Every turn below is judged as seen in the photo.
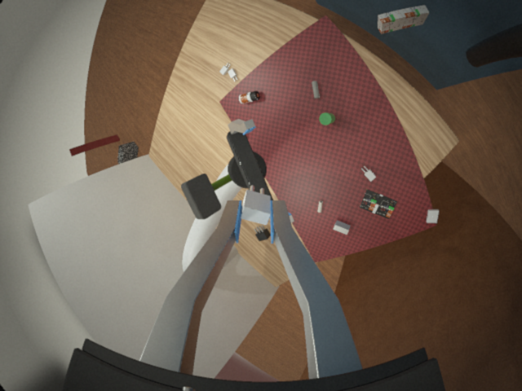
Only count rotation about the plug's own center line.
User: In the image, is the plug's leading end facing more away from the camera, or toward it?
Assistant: Away
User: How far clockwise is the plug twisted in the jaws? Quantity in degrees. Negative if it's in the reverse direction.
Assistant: +17.6
